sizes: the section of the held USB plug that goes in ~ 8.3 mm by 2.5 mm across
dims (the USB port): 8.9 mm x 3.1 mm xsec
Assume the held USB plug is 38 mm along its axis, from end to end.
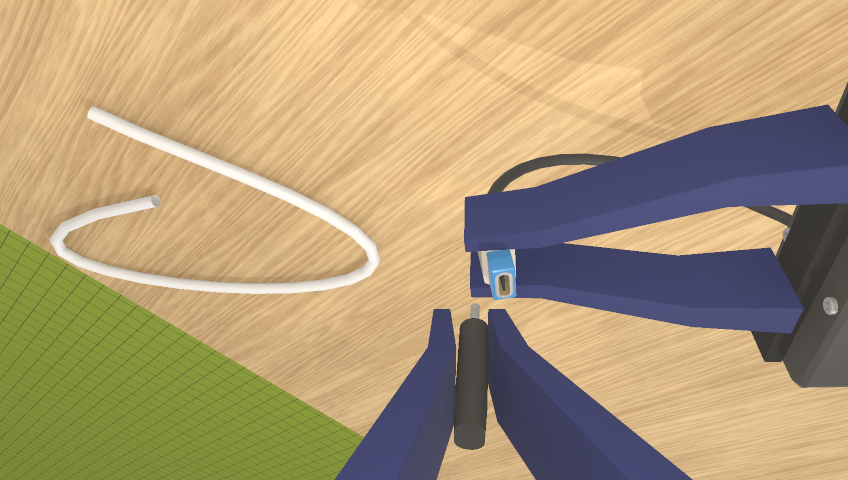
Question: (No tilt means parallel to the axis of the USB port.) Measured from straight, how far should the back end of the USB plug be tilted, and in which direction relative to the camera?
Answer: 5°, away from the camera
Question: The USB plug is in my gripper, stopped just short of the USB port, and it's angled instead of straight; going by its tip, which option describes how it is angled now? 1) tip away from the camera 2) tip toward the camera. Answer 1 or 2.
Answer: 1
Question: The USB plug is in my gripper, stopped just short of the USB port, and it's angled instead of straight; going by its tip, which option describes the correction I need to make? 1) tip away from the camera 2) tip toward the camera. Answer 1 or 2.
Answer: 2
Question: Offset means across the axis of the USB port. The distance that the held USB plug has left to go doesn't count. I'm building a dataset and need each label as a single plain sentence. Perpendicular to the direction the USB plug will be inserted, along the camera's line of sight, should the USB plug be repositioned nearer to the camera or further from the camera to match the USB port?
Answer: It should be repositioned nearer to the camera.
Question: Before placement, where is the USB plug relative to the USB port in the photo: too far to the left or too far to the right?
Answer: It's too far to the left.
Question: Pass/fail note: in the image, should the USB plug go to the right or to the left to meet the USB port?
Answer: To the right
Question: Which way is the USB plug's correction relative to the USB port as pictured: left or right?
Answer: Right
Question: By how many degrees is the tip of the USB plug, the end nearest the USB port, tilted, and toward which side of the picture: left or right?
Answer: 10° to the right
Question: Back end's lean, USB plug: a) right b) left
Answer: b
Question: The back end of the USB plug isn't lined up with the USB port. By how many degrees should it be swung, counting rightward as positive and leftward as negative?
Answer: +10°
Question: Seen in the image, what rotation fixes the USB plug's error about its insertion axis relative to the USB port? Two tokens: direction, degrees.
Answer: anticlockwise 6
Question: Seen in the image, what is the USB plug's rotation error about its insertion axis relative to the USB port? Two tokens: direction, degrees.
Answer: clockwise 6
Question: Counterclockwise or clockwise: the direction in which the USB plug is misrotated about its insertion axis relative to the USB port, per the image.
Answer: clockwise
